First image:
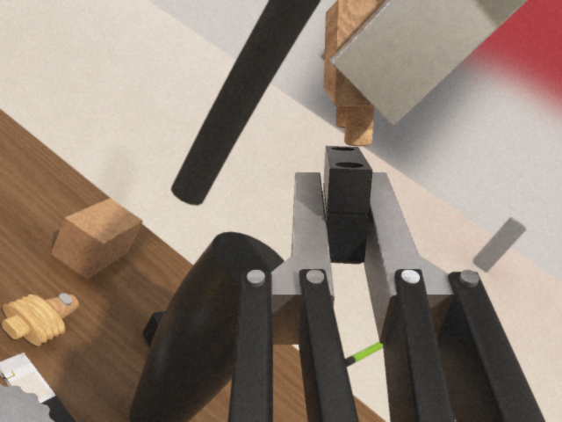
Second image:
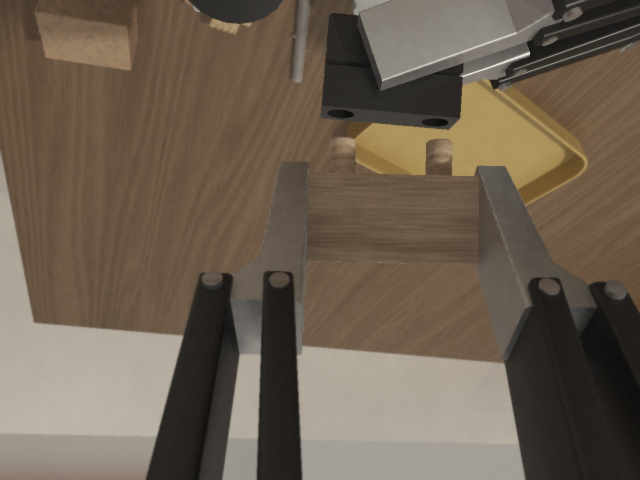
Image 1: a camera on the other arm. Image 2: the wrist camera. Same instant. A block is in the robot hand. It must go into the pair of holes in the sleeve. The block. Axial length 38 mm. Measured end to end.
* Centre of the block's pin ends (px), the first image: [351, 134]
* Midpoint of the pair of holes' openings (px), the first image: [345, 156]
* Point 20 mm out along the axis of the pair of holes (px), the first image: [350, 94]
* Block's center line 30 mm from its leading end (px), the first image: [356, 35]
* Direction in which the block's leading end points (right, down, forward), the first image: [0.00, 0.94, 0.35]
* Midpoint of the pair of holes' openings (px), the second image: [387, 118]
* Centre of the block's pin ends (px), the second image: [390, 140]
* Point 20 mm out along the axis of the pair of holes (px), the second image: [383, 180]
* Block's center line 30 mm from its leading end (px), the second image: [389, 236]
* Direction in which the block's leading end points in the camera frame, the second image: [0.02, -1.00, 0.04]
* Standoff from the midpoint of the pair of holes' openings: 7 mm
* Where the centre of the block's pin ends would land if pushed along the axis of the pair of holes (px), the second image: [392, 117]
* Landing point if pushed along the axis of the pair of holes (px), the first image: [350, 156]

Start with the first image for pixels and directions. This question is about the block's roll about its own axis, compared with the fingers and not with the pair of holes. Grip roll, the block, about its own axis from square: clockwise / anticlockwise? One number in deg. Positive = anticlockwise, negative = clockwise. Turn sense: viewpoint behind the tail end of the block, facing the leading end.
0

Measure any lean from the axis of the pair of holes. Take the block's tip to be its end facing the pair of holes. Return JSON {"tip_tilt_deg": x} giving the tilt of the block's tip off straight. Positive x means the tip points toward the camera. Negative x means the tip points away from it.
{"tip_tilt_deg": -4}

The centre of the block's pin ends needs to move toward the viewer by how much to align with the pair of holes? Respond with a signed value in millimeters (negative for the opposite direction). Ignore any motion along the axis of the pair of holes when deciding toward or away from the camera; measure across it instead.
-1

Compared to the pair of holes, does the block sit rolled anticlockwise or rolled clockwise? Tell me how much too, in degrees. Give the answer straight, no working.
Anticlockwise, 2°

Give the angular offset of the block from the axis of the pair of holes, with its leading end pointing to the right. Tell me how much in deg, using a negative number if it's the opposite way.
1
